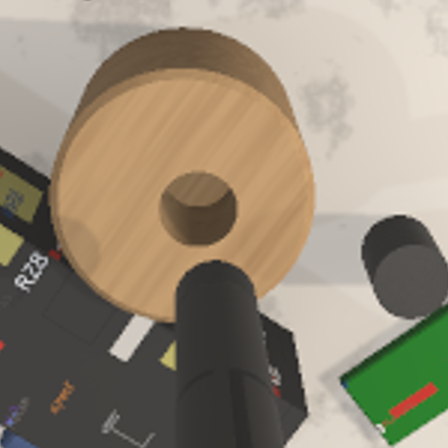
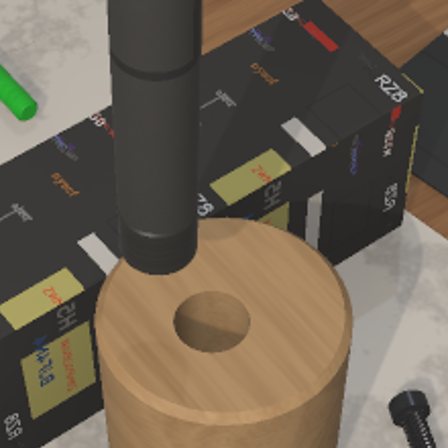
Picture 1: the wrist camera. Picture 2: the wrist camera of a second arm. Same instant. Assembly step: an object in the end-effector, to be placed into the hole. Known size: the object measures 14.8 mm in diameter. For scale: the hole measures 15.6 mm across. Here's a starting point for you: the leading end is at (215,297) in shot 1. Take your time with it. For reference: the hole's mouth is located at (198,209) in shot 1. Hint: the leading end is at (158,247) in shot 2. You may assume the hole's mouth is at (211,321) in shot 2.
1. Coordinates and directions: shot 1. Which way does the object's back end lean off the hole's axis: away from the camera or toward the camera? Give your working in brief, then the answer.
Leading end at (215,297)
50 mm back along its center line: (226,413)
If it were straight, that would be at (220,423)
The difference has a component of 9.5 px toward the camera
At about 6.15 px/mm, that's 9.5 / 6.15 = 1.5 mm
Its back end leans asin(1.5 / 50) = 2° that way, so its leading end points away from the camera
Final answer: Toward

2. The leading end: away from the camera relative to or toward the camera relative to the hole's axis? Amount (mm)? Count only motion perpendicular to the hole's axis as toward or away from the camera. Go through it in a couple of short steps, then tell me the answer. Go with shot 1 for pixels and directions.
Shot 1: leading end at (215,297), hole at (198,209)
Shot 2: leading end at (158,247), hole at (211,321)
Let g be the gap along the axis, d the offset away from shot 1's camera, and s the offset to the right in shot 1
s ≈ 2.8 mm
In shot 1 it looks 16.0 mm out along the axis: 0.3 g + 0.95 d - 0.02 s = 16.0
In shot 2 it looks 14.0 mm out along the axis: 0.6 g + 0.24 d - 0.76 s = 14.0
Solving: g = 23.0 mm, d = 9.6 mm
Final answer: Away, 9.6 mm

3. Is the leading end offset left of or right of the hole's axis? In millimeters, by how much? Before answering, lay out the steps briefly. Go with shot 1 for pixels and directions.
Leading end at (215,297), hole at (198,209)
Gap along the axis ≈ 22.8 mm
Pushed straight in, it lands at (213,255)
Its miss has a component of 14.1 px right
Scale that way ≈ 5.04 px/mm
Offset = 14.1 / 5.04 = 2.8 mm
Final answer: Right, 2.8 mm
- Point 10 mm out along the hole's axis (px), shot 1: (198,225)
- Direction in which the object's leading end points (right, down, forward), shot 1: [-0.07, -0.32, 0.94]
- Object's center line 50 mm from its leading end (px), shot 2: (155,48)
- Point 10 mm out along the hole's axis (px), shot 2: (211,290)
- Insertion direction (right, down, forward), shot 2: [-0.01, 0.48, 0.88]
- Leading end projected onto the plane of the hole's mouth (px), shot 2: (162,320)
